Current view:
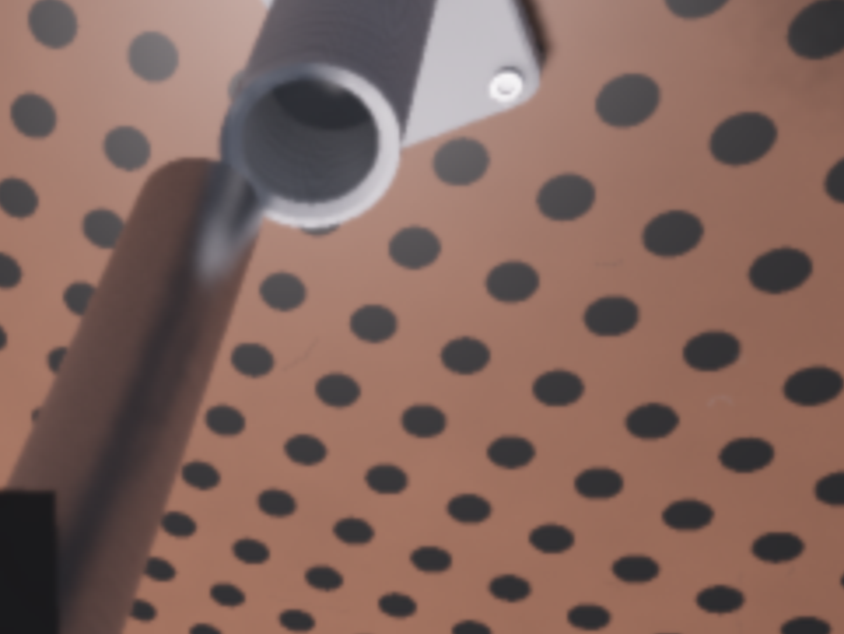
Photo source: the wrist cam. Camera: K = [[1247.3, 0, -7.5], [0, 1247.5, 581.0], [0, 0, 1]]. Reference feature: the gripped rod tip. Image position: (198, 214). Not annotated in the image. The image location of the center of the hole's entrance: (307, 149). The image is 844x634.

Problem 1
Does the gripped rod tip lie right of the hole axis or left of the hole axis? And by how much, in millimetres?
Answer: Left, 12.5 mm

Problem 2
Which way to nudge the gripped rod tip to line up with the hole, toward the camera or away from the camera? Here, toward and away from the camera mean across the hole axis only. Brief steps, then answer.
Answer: Tip at (198, 214), hole at (307, 149)
Gap along the axis ≈ 5.4 mm
Pushed straight in, it lands at (206, 196)
Its miss has a component of 75.7 px away from the camera
Scale that way ≈ 5.66 px/mm
Offset = 75.7 / 5.66 = 13.4 mm
=> Toward

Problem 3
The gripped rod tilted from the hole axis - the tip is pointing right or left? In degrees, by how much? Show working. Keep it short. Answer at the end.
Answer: Tip at (198, 214)
50 mm back along its center line: (117, 419)
If it were straight, that would be at (117, 419)
The difference has a component of 0.0 px left
At about 7.29 px/mm, that's 0.0 / 7.29 = 0.0 mm
Its rear end leans asin(0.0 / 50) = 0° that way
=> 0°
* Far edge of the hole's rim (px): (284, 206)
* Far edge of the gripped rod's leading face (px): (182, 264)
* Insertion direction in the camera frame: [0.32, -0.74, 0.59]
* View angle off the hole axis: 31°
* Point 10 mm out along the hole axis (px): (295, 185)
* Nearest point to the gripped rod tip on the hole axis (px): (301, 168)
